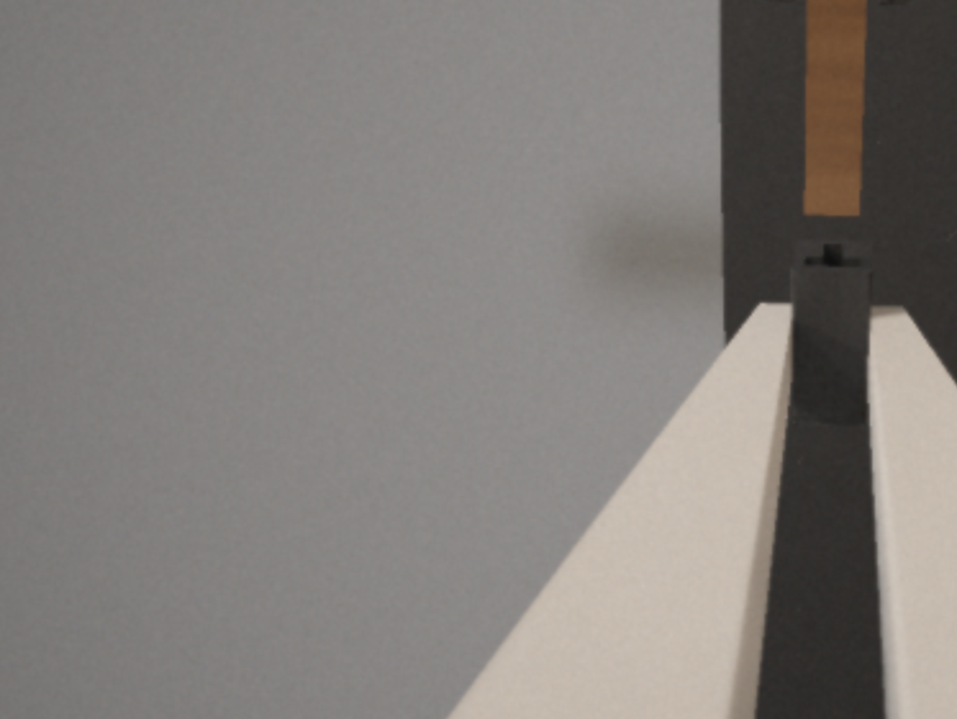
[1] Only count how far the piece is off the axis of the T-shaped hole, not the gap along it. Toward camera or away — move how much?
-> 4.8 mm away from the camera.
